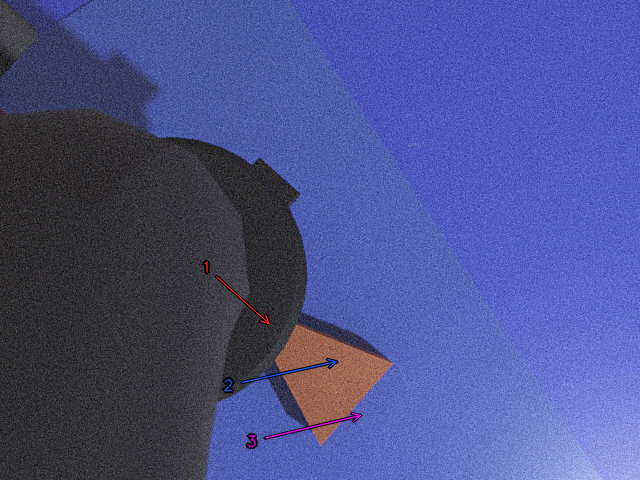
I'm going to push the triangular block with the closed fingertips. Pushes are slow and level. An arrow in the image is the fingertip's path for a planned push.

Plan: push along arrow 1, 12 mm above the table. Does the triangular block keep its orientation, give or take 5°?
Yes.
